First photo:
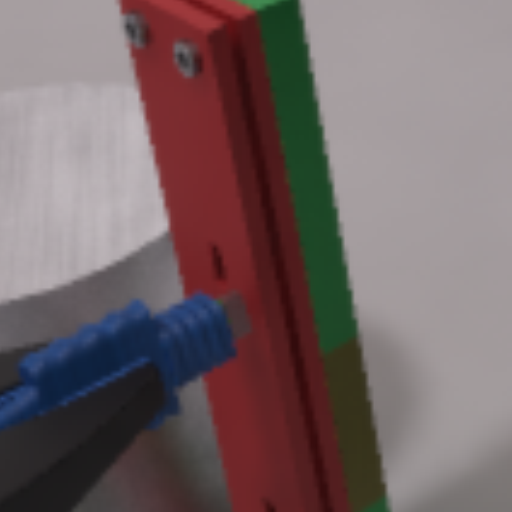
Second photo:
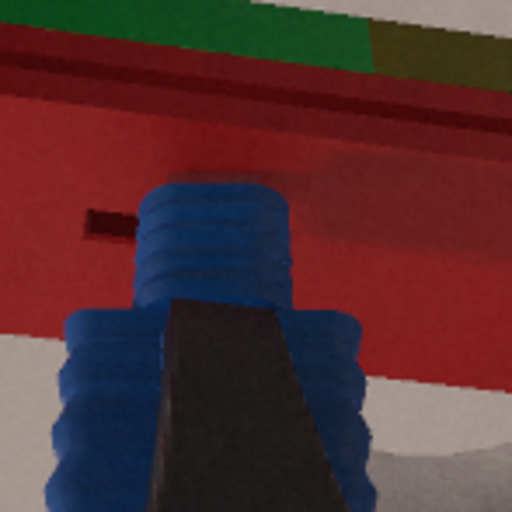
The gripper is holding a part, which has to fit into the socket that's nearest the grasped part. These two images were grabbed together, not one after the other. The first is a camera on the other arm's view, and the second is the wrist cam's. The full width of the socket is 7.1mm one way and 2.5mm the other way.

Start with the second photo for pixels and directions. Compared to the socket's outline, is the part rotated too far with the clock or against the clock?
against

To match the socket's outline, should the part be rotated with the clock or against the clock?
with

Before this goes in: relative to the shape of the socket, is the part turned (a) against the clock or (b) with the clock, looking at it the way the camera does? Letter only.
a

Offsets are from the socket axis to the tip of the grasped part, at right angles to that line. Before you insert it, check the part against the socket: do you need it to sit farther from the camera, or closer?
Farther

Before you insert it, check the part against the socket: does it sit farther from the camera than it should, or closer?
Closer

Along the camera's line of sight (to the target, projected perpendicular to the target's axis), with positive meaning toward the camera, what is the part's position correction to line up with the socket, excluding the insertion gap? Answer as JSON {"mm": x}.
{"mm": -5.6}

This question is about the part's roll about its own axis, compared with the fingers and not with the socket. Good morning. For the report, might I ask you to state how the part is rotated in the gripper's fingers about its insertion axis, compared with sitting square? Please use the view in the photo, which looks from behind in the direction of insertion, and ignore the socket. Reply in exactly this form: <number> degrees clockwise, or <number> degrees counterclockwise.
9 degrees counterclockwise

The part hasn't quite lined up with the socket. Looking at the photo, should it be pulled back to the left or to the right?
It should be pulled back to the left.

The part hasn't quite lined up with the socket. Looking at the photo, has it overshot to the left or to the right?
It has overshot to the right.
